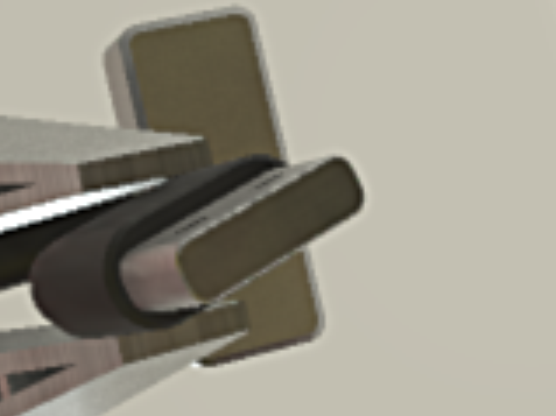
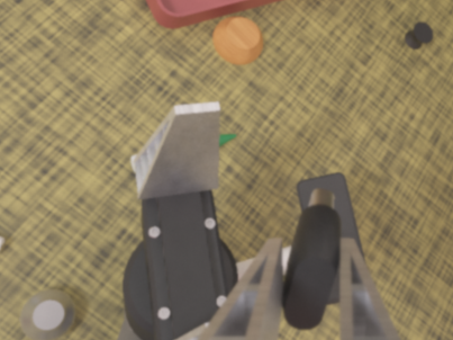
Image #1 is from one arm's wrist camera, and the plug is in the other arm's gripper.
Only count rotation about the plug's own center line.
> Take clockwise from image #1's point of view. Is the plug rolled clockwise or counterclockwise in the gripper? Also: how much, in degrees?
Counterclockwise, 15.0°
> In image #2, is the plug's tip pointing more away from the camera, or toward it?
Away
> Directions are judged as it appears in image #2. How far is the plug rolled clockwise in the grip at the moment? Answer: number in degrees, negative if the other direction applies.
15.0
